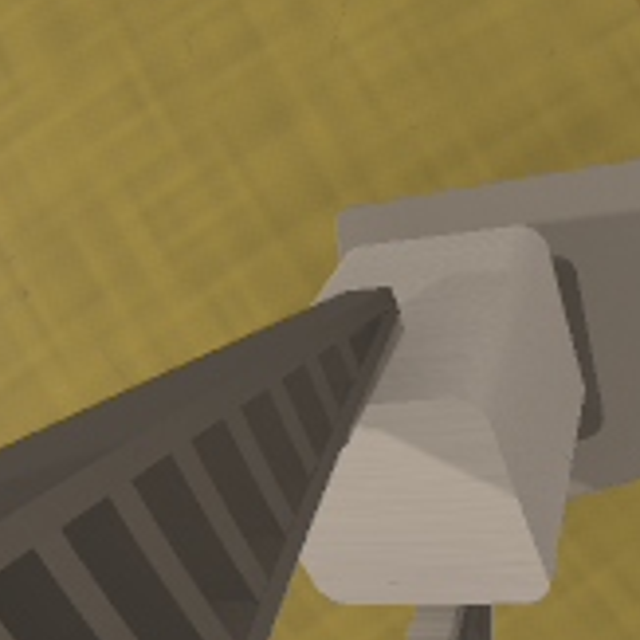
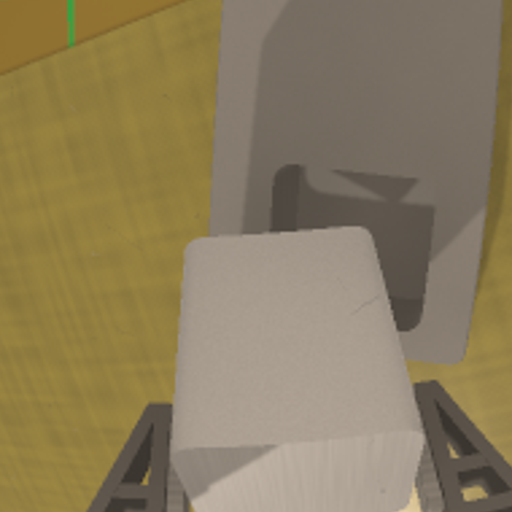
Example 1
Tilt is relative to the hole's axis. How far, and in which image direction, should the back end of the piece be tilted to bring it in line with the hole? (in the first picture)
19° to the right

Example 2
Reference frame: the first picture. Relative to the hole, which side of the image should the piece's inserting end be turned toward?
Left

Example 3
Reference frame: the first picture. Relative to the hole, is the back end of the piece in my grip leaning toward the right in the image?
No

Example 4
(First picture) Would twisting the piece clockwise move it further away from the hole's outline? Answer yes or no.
No

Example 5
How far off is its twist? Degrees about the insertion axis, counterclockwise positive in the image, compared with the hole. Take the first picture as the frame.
+3

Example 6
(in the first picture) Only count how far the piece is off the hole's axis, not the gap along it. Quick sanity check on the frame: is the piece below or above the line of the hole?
Above

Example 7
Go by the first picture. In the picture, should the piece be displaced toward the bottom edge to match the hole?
Yes

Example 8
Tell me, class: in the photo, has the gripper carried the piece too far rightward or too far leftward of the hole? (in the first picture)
It has carried it too far leftward.

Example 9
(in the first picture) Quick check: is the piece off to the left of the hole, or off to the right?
It's off to the left.

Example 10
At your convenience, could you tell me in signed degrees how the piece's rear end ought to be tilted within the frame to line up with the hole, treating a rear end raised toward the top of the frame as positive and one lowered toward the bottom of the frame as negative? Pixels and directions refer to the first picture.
+28°
